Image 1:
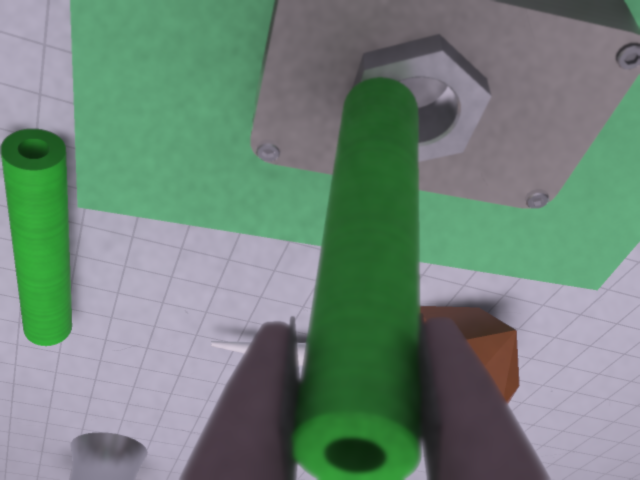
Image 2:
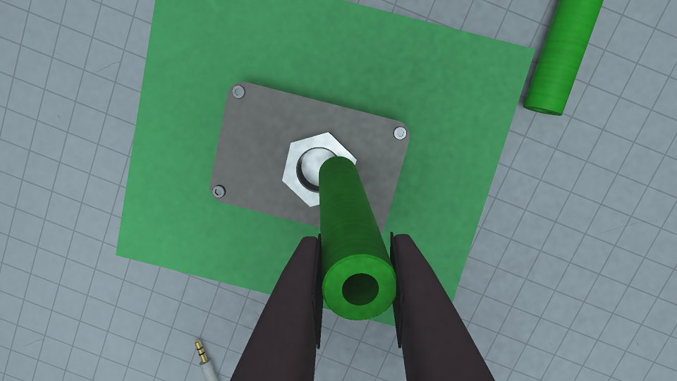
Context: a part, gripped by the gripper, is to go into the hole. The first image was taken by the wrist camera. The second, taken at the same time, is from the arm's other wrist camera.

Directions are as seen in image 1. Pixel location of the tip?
[380, 111]
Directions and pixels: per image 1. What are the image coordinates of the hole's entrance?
[416, 113]
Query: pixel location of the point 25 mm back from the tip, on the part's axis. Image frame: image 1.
[376, 167]
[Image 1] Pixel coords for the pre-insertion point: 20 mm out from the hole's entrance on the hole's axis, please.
[423, 167]
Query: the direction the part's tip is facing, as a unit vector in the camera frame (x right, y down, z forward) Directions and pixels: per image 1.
[0.10, -0.64, 0.76]
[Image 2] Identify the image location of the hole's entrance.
[319, 170]
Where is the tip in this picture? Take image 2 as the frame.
[338, 175]
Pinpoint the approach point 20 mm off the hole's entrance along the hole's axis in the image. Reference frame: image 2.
[315, 175]
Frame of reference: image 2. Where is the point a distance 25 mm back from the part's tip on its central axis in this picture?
[341, 192]
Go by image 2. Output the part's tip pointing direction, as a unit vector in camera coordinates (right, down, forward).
[-0.05, -0.32, 0.95]
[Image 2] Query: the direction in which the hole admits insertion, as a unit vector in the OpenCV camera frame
[0.04, -0.17, 0.98]
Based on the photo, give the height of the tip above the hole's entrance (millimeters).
1.8
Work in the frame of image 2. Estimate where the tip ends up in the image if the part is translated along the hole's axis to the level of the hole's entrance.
[338, 174]
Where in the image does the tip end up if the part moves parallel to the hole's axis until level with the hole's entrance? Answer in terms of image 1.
[379, 107]
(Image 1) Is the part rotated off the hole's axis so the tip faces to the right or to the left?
Right
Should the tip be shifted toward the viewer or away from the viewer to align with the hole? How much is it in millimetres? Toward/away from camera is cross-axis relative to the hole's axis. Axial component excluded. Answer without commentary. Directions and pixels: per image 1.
3.4 mm away
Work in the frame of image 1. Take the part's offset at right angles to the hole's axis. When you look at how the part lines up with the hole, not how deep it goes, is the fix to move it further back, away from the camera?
Yes
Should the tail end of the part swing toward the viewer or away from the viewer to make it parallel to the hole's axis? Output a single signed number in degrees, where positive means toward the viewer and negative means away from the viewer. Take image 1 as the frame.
-9
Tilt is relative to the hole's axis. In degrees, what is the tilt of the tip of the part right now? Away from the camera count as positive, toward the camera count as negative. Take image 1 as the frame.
+9°
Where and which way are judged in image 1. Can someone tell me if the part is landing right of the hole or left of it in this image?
It's landing left of it.
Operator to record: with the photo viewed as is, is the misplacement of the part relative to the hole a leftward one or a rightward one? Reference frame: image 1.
Leftward
